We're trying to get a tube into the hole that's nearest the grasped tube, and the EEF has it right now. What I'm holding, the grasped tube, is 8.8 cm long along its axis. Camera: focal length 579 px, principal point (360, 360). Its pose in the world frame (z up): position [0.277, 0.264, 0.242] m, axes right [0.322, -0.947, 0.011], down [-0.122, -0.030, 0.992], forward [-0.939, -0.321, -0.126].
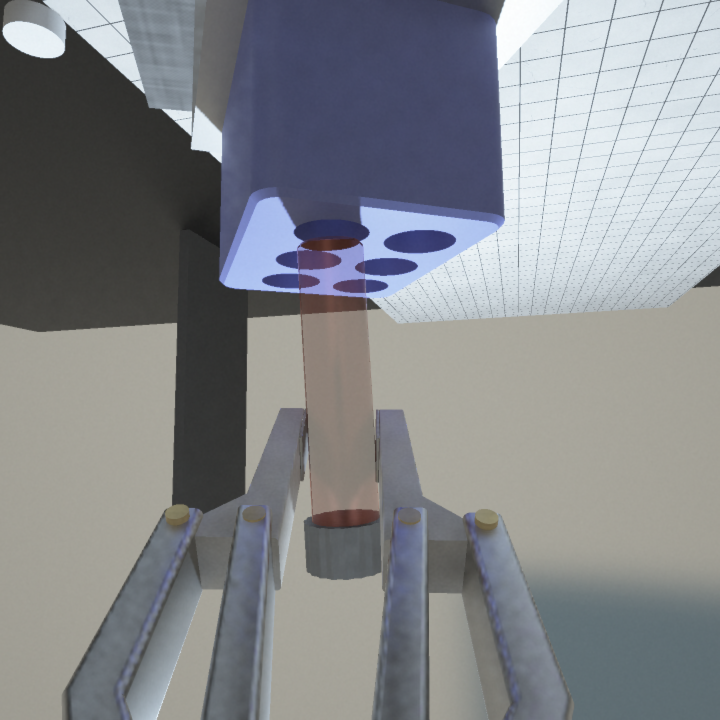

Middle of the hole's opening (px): (331, 233)
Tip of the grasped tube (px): (329, 243)
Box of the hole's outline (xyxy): [293, 219, 369, 245]
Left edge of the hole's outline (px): (293, 233)
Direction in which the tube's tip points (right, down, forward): [-0.06, -1.00, 0.05]
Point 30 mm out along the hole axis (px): (332, 337)
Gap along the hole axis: 0.0043 m
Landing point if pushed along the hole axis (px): (329, 228)

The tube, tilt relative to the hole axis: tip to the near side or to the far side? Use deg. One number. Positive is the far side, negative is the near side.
-4.5

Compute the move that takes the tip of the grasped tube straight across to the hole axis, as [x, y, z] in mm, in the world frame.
[-3.3, -1.5, 0.0]

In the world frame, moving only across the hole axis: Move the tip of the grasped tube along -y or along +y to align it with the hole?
-y

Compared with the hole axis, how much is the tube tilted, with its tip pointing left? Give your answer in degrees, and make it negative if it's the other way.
3.0

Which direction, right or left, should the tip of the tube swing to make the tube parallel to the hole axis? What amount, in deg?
Right, 3.0 deg

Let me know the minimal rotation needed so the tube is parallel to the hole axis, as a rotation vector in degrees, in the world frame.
[-4, 3, 0]

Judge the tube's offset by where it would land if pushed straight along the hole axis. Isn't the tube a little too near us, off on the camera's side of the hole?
Yes

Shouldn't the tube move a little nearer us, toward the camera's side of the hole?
No

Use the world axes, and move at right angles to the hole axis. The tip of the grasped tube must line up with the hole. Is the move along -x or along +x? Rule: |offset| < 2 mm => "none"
-x
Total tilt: 5.4 deg
